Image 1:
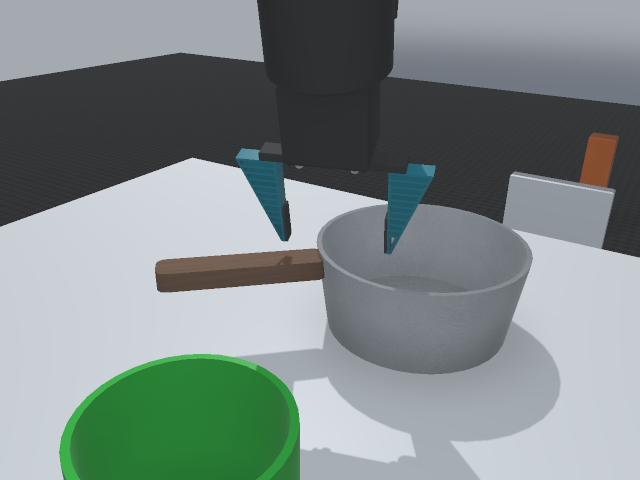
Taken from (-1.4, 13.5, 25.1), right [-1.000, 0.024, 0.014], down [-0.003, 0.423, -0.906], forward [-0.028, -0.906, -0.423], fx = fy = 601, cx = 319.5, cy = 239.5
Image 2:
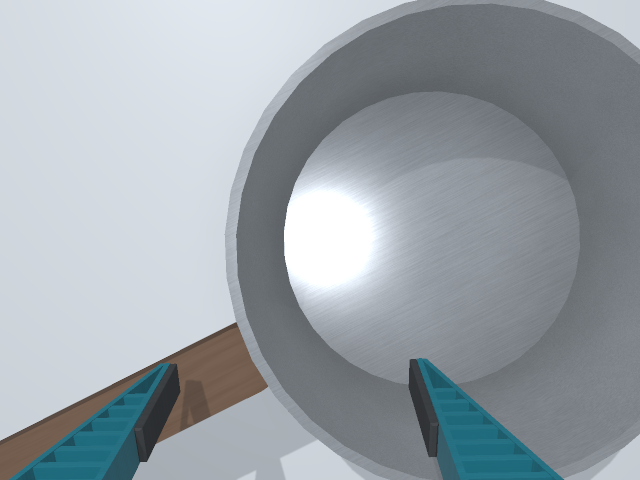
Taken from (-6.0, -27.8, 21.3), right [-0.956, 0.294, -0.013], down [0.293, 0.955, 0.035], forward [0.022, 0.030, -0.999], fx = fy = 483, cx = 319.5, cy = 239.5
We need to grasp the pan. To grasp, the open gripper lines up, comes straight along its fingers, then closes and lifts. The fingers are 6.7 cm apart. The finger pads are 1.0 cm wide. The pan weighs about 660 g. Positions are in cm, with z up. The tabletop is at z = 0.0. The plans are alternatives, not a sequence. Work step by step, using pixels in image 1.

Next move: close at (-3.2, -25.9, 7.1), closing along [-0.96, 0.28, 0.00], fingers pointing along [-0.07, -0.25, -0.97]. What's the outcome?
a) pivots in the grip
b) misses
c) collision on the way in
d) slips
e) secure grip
Open fingertips: (282, 228) and (372, 240)
Their height above the table: 7.1 cm
Way in: clear.
Between the pads: nothing. They close 0.4 cm short of it.
Answer: b

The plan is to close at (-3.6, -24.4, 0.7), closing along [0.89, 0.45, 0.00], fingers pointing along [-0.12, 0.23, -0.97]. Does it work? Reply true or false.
Open fingertips: (291, 332) and (370, 310)
Their height above the table: 0.7 cm
Way in: a finger hits the pan at (274, 255).
Answer: false
